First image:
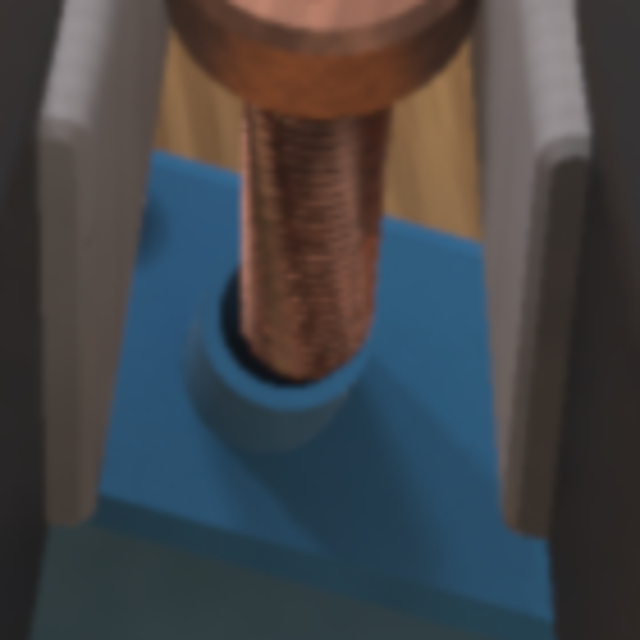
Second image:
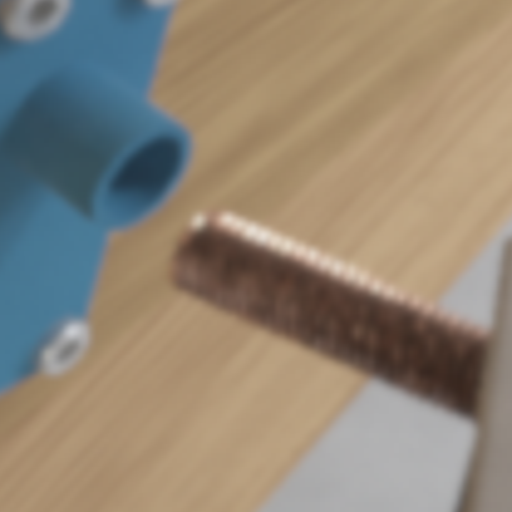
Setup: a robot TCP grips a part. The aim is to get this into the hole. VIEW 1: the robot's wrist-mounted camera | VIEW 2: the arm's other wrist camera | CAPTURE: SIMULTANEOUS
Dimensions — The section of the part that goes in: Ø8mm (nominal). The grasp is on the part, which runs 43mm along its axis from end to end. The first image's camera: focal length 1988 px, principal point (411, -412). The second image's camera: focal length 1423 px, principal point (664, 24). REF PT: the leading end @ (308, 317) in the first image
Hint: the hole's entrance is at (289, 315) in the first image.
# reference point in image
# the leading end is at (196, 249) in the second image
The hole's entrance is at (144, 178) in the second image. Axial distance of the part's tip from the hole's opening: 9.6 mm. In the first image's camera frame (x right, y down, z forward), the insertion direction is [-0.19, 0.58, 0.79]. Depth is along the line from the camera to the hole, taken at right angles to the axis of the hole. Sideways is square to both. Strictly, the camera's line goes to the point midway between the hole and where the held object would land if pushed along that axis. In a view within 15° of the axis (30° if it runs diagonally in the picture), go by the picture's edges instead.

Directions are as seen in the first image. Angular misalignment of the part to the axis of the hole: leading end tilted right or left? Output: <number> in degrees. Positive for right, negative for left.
10
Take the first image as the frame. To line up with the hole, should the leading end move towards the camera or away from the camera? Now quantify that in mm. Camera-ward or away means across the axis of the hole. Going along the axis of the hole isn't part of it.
Away, 3 mm
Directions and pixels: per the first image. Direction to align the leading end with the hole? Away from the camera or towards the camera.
Away
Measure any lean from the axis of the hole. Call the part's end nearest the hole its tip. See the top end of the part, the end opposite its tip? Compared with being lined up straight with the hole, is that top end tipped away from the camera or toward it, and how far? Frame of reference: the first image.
Away from the camera, 4 degrees.
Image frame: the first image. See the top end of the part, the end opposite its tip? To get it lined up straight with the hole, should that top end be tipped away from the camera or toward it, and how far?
Toward the camera, 4 degrees.
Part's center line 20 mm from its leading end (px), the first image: (315, 153)
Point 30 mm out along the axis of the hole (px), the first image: (369, 150)
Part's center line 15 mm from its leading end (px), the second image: (339, 313)
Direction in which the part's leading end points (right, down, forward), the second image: [-0.91, -0.33, 0.26]
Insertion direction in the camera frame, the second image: [-0.82, -0.50, 0.29]
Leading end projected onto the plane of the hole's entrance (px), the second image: (119, 191)
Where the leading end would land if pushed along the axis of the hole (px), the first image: (285, 361)
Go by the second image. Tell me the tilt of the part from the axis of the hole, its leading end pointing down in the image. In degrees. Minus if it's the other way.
11
